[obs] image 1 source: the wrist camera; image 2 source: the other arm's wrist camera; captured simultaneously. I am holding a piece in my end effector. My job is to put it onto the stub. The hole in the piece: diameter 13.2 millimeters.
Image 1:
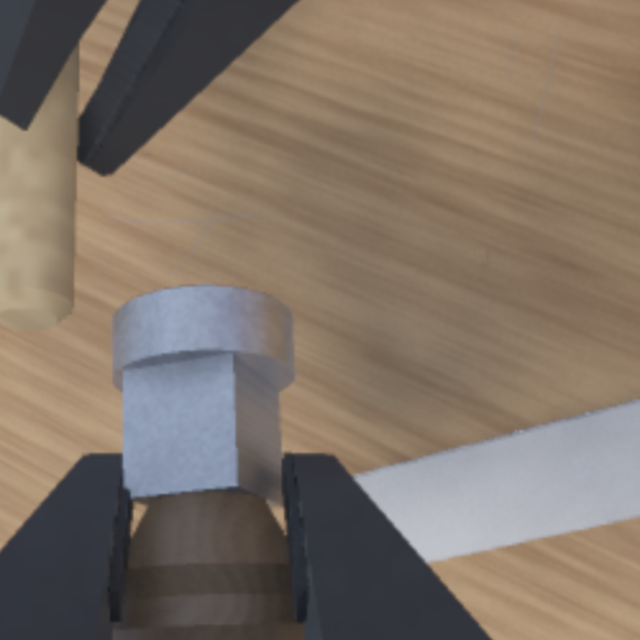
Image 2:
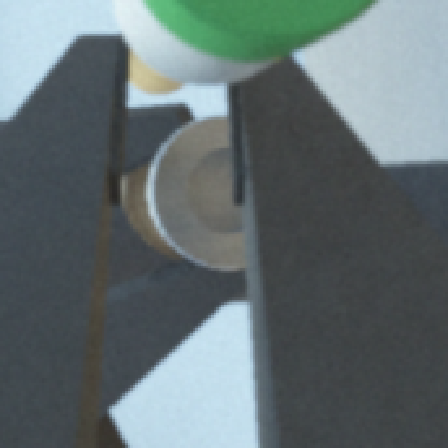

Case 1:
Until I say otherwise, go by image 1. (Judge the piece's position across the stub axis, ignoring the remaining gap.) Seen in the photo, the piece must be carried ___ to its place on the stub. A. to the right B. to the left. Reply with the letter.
B
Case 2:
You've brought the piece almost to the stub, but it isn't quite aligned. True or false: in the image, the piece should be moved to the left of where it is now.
True
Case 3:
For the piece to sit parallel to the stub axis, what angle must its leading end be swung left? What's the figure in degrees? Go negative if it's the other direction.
-1
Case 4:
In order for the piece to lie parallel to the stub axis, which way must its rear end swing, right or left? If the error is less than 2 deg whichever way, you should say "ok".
ok
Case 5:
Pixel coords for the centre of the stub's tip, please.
(27, 319)
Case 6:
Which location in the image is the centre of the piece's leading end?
(202, 320)
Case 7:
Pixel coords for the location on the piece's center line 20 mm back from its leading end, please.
(206, 465)
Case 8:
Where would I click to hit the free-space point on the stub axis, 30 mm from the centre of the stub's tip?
(19, 542)
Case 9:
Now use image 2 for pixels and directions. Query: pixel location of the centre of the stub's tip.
(157, 57)
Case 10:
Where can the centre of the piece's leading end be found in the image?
(228, 190)
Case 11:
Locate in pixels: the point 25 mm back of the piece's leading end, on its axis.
(207, 190)
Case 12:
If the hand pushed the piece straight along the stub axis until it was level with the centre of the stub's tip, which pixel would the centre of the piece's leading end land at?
(228, 190)
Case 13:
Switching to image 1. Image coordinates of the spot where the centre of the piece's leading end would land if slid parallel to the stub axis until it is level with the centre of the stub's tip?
(202, 317)
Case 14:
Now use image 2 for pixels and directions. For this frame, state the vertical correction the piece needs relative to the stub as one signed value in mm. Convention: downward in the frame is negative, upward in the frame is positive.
+20.6 mm
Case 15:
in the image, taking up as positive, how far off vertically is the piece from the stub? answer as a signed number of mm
-20.6 mm
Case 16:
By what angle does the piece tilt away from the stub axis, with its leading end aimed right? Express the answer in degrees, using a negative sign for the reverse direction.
-1
